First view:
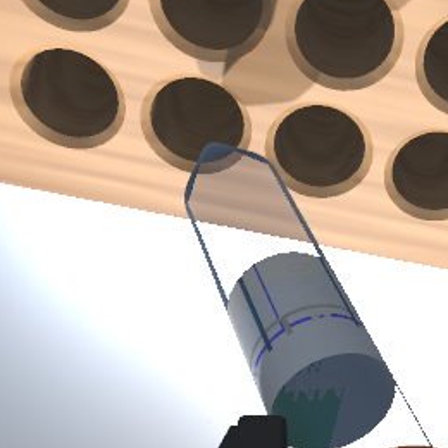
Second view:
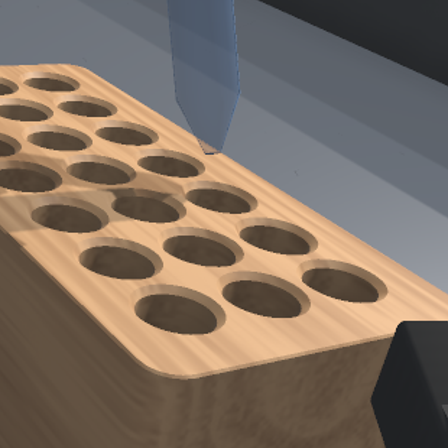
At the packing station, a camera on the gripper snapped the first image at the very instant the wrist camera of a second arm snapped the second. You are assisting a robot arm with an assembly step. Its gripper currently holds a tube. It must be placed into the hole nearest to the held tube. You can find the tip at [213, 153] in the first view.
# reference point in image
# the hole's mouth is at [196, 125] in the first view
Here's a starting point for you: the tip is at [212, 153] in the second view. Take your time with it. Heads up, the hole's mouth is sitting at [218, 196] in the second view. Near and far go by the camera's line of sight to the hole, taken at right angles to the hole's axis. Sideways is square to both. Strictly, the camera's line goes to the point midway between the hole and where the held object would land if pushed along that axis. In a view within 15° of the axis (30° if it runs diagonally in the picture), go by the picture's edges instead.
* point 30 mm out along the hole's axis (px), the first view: [173, 201]
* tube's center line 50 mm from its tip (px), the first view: [280, 292]
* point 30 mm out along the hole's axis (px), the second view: [240, 104]
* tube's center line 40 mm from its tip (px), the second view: [201, 20]
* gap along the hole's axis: 12.4 mm
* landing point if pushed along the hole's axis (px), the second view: [204, 190]
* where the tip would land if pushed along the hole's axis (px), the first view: [221, 123]

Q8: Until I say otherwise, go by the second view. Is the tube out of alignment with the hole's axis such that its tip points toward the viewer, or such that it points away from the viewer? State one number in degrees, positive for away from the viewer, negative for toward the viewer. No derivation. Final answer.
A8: -11.7

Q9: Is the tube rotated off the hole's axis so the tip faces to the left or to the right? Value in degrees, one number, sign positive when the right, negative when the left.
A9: 17.1

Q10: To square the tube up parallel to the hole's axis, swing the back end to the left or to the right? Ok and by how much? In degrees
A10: right, 17.1°

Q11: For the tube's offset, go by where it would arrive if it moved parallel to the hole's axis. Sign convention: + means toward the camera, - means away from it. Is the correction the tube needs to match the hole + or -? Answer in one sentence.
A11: The correction is +.

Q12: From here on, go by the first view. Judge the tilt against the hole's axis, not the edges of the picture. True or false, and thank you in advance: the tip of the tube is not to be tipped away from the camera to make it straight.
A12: True
